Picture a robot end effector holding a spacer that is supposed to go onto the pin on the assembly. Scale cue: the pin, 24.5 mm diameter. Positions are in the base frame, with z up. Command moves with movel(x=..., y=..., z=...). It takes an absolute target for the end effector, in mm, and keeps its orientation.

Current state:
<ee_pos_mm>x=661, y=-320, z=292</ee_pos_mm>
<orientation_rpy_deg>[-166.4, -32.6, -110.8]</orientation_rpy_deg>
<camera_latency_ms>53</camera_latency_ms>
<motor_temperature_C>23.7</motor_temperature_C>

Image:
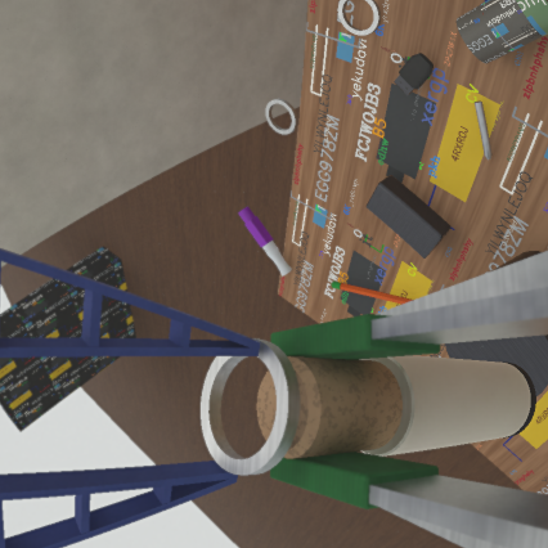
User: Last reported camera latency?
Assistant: 53 ms

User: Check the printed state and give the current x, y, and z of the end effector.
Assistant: x=661, y=-320, z=292
